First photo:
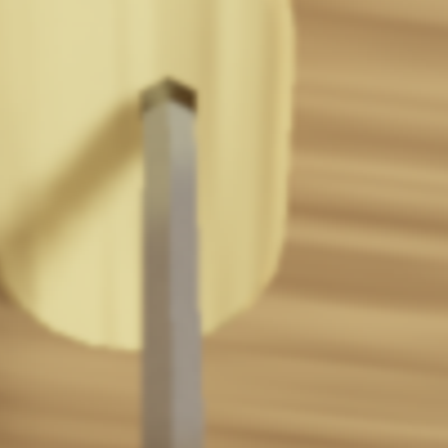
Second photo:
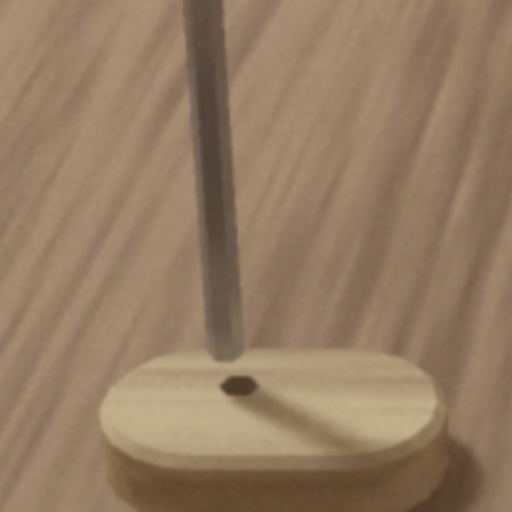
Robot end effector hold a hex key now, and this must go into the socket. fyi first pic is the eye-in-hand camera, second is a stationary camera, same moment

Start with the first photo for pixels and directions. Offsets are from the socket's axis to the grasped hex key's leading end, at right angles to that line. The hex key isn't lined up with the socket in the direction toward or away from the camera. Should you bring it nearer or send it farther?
Farther
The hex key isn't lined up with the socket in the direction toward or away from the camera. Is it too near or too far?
Too near
